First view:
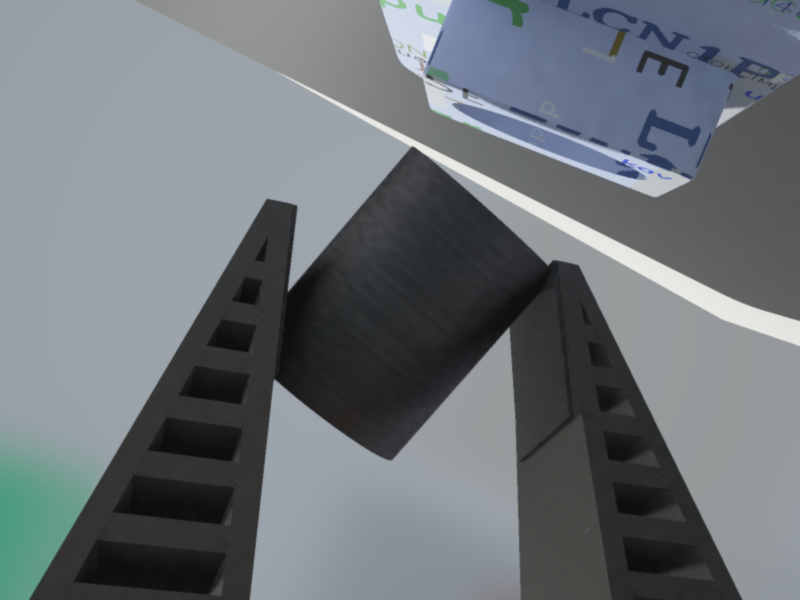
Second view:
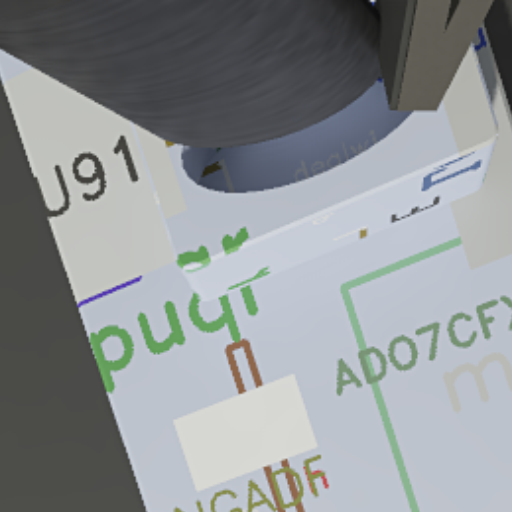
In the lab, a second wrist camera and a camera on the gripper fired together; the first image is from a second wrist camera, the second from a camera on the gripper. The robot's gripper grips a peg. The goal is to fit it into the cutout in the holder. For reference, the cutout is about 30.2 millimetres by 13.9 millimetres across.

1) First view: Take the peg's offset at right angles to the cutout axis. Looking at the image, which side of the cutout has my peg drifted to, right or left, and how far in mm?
Left, 4.6 mm
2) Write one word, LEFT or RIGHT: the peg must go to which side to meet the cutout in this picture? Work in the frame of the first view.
RIGHT
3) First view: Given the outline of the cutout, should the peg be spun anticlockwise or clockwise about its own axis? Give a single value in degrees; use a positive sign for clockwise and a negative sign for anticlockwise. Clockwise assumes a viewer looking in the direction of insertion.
-18.7
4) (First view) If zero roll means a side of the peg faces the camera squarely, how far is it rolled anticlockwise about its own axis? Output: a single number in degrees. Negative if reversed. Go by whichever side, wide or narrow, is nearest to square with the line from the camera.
-16.0
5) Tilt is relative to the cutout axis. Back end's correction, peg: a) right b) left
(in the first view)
a
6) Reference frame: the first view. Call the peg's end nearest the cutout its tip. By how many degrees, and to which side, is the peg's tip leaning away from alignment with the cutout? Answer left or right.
18.8 degrees, right
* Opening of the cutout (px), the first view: (548, 141)
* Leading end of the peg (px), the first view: (485, 211)
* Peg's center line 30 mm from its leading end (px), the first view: (352, 365)
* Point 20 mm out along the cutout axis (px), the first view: (496, 269)
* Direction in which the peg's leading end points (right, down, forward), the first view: [0.65, -0.75, -0.07]
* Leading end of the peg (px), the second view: (255, 75)
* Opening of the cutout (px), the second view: (305, 112)
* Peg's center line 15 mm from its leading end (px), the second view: (189, 22)
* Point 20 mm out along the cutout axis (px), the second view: (293, 19)
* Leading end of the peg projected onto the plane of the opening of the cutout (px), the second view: (267, 128)
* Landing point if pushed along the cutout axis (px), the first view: (519, 130)
